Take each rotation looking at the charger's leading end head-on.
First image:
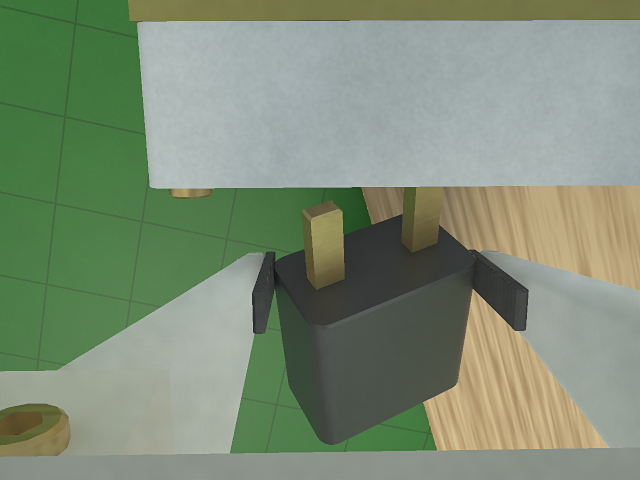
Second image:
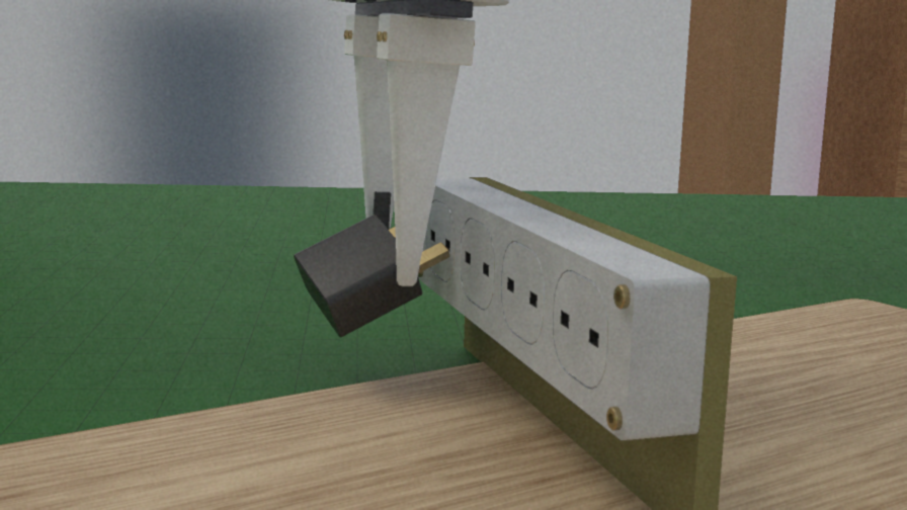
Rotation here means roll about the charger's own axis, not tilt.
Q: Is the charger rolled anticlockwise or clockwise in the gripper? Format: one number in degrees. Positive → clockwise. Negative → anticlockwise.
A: -26
